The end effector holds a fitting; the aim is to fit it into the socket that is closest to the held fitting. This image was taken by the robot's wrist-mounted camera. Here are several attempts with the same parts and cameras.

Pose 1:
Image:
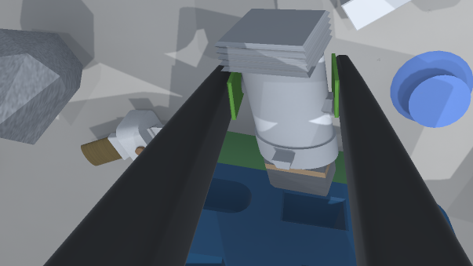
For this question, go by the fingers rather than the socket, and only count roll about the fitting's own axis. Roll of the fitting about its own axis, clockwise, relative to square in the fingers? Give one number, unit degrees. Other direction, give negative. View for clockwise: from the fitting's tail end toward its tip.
18
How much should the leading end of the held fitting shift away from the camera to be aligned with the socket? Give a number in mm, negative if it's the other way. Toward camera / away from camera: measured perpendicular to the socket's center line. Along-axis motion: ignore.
2.7
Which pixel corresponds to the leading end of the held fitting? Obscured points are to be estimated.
(304, 180)
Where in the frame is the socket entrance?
(314, 209)

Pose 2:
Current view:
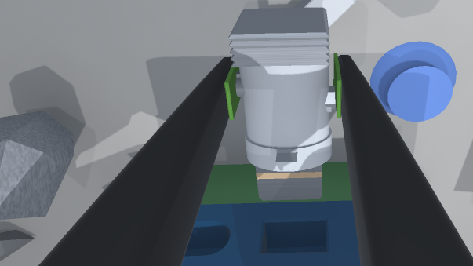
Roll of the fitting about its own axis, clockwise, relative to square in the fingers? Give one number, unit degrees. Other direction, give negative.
0
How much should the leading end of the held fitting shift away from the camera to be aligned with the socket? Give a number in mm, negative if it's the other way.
0.0
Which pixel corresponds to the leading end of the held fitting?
(291, 189)
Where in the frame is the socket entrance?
(294, 234)

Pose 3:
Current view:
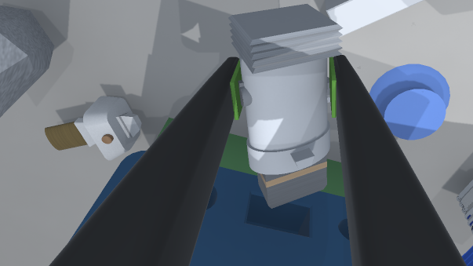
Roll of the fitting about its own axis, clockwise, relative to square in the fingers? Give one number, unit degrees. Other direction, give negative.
-24
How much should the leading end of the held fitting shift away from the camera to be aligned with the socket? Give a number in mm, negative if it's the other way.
3.7
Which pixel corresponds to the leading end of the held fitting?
(292, 189)
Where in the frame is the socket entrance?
(280, 213)

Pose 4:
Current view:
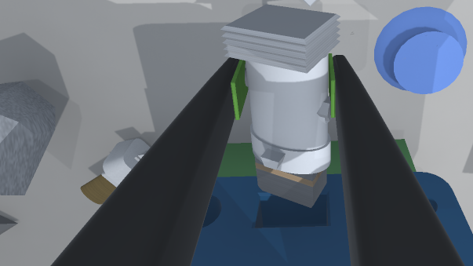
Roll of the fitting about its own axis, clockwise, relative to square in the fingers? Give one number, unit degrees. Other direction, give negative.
26
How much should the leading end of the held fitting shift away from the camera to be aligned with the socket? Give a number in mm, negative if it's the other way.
-6.0
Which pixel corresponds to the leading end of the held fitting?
(292, 189)
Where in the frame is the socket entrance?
(292, 208)

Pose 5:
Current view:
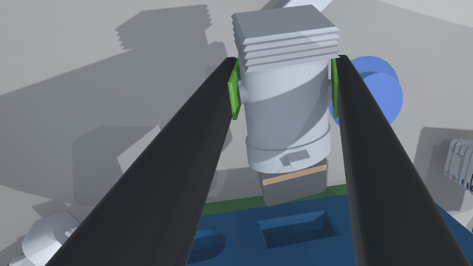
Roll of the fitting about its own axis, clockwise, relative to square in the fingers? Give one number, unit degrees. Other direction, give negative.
-18
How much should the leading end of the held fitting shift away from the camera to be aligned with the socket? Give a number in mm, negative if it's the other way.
-5.7
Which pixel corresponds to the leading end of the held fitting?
(292, 189)
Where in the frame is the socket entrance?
(298, 227)

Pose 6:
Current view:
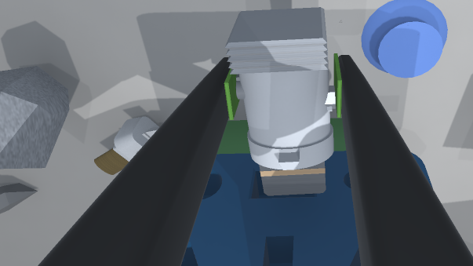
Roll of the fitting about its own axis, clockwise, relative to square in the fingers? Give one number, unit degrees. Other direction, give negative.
0
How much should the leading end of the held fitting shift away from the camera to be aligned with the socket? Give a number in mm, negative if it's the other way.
11.0
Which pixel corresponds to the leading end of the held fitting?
(295, 183)
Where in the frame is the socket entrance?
(283, 181)
